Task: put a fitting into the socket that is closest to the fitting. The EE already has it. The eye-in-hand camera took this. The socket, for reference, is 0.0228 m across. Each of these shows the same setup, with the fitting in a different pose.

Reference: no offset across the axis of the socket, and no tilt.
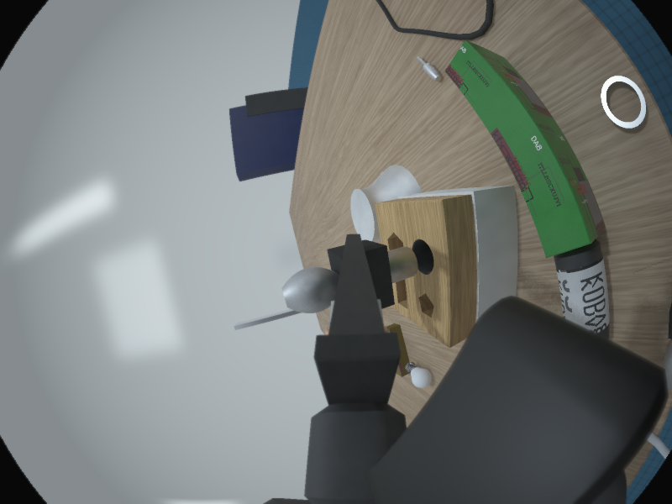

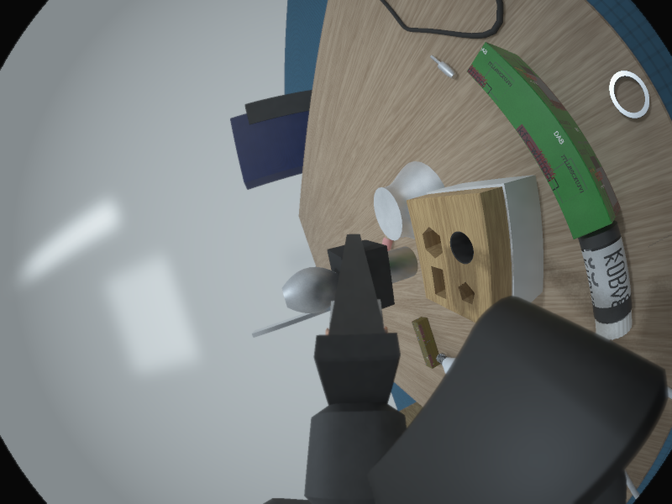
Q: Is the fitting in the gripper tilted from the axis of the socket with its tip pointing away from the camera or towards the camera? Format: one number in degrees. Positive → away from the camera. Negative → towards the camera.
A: 3

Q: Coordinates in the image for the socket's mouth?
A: [461, 247]

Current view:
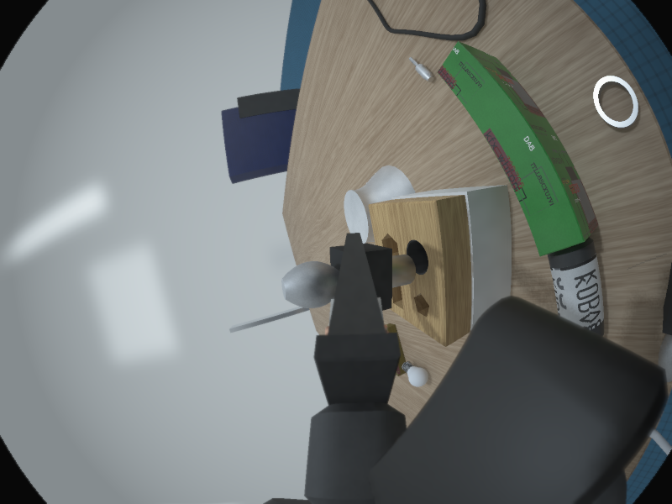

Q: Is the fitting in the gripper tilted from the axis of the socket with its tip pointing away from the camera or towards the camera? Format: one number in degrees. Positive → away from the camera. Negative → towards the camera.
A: 7

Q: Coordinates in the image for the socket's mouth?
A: [416, 257]

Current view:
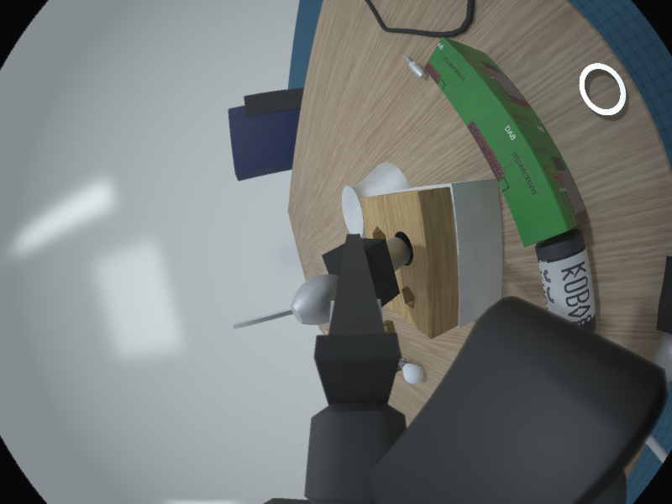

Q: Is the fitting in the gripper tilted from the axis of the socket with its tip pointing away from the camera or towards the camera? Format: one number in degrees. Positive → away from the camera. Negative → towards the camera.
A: 14

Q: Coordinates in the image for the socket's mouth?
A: [402, 248]

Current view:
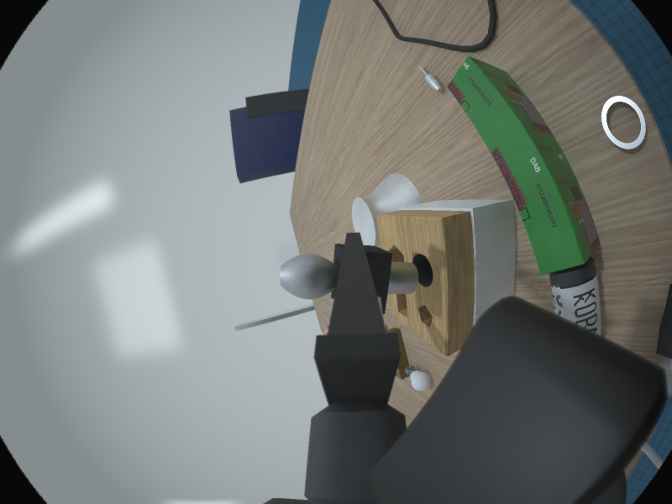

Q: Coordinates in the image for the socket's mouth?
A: [422, 270]

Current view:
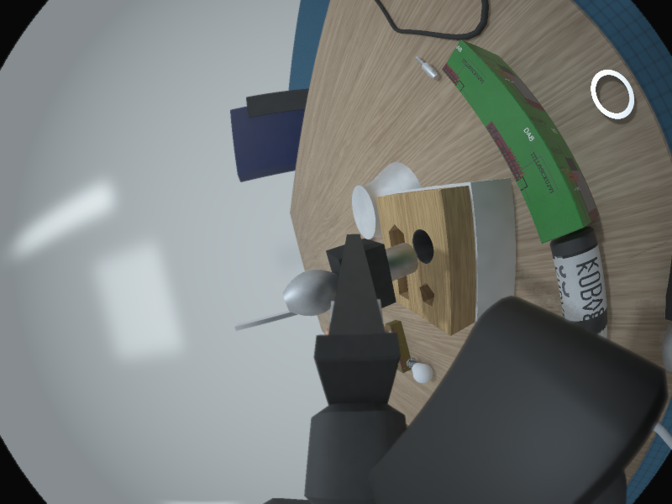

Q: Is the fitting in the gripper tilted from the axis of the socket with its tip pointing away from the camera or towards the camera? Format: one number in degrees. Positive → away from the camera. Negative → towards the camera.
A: -2

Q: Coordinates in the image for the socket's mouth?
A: [422, 246]
